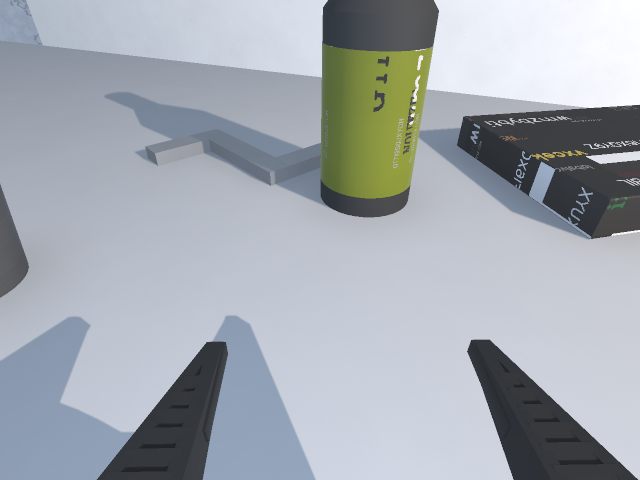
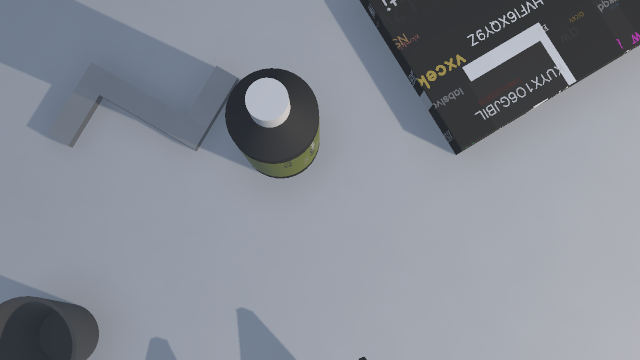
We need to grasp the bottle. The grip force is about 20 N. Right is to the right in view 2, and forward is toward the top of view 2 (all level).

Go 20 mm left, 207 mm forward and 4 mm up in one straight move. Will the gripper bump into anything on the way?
Yes.
